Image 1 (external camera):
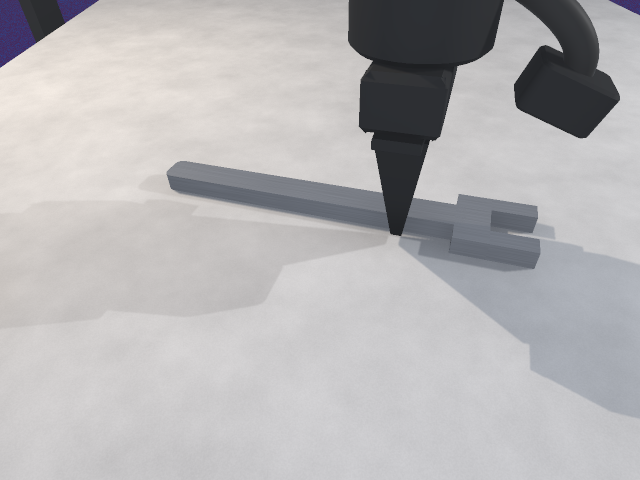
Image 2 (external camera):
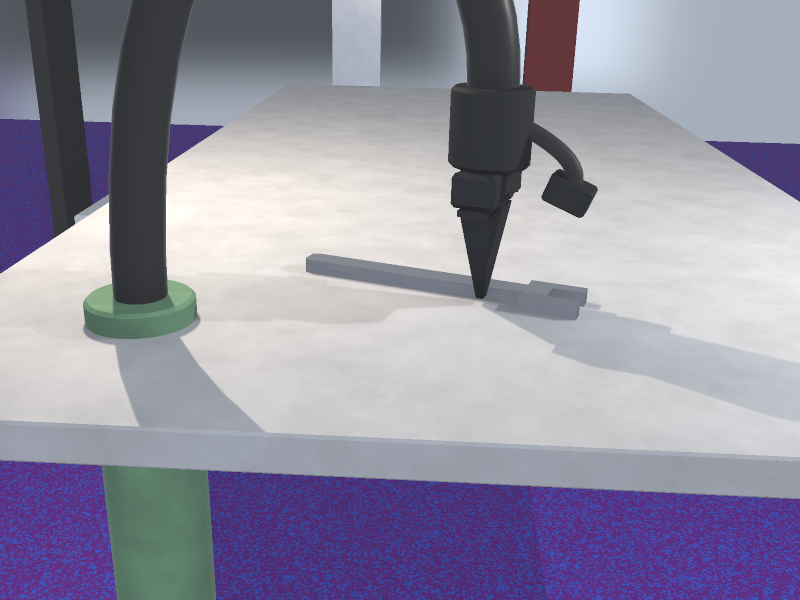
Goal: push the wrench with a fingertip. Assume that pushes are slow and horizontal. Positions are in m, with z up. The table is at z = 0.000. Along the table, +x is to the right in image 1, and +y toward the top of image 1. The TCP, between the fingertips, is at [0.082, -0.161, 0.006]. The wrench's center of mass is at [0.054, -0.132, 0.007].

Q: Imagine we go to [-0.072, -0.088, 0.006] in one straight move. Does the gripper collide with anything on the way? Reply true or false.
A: true
